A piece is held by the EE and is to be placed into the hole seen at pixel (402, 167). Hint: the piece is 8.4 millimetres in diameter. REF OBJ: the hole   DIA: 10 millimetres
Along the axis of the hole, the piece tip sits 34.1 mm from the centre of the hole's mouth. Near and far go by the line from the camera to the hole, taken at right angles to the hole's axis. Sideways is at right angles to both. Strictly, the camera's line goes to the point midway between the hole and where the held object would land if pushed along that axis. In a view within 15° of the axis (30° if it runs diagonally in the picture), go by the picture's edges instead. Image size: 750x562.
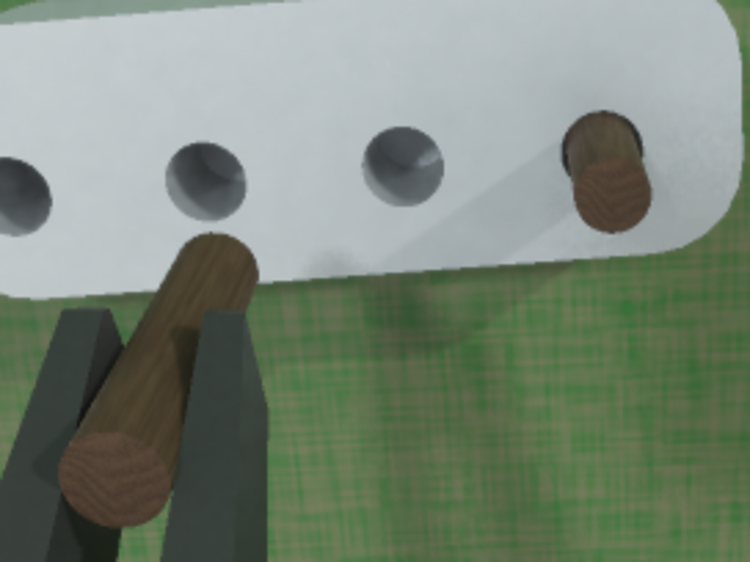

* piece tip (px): (217, 271)
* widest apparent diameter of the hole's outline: 83 px
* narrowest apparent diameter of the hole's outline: 80 px
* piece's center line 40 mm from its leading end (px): (118, 473)
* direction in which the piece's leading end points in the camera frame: [0.02, -0.46, 0.89]
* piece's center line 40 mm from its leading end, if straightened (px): (116, 434)
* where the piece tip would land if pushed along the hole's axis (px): (269, 186)
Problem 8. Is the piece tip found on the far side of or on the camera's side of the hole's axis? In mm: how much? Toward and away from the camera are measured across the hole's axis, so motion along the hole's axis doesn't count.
far side, 9.3 mm
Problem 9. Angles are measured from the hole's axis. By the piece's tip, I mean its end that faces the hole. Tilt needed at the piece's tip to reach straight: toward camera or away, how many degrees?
Away, 4°
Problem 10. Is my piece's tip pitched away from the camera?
No.
